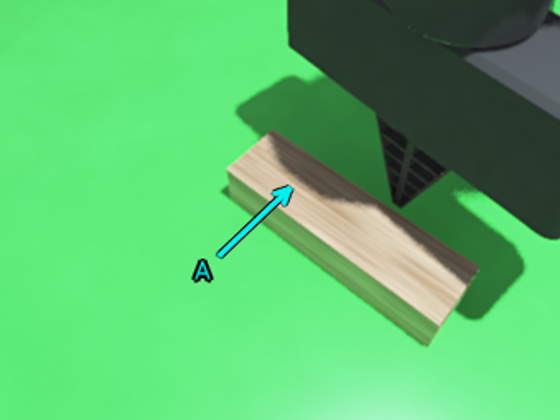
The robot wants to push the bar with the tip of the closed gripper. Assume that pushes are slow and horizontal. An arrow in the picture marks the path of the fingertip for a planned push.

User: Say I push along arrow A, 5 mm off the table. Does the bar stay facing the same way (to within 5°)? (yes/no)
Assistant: no
